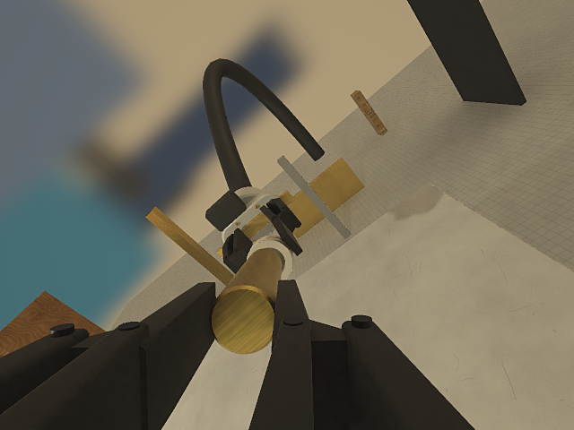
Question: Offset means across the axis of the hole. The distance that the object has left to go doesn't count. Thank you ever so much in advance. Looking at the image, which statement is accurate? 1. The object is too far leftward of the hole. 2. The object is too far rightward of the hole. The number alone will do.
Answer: 1
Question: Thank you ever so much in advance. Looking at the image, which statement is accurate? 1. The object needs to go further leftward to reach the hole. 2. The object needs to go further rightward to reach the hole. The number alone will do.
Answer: 2
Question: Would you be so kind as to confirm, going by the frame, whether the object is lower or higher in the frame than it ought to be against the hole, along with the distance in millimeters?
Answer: Higher, 4.4 mm
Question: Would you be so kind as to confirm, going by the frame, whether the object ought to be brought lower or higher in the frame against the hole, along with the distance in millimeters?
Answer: Lower, 4.4 mm
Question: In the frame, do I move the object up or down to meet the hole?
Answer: down
